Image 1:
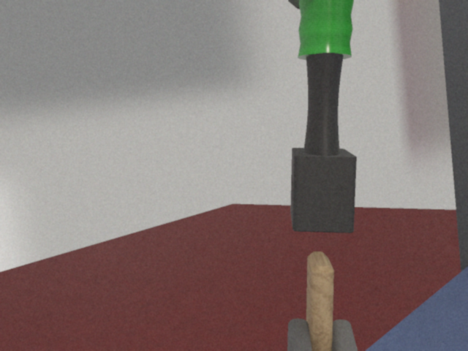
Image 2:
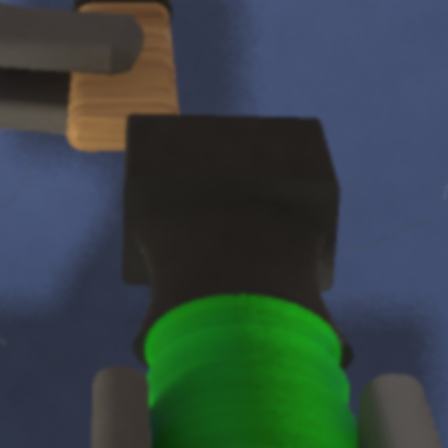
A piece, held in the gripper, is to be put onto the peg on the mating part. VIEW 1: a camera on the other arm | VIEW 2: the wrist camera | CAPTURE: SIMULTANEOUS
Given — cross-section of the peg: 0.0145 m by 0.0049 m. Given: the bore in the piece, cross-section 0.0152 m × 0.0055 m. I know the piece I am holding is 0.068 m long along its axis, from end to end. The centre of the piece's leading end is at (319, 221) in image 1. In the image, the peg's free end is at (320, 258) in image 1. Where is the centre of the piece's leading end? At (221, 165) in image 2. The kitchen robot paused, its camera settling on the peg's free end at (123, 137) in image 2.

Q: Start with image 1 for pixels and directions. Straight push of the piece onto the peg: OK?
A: Not yet. Shift the piece 11.8 mm toward the camera. Then guide it straight on.
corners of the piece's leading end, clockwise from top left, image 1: (290, 210), (341, 211), (354, 233), (292, 231)
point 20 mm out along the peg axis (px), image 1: (321, 170)
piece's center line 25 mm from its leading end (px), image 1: (322, 119)
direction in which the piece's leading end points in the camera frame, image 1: [-0.01, 0.99, 0.14]
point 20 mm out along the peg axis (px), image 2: (124, 212)
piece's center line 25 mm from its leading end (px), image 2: (233, 271)
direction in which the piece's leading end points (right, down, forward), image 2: [0.09, -0.35, 0.93]
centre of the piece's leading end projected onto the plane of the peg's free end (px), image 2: (217, 143)
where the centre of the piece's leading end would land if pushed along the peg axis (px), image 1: (318, 245)
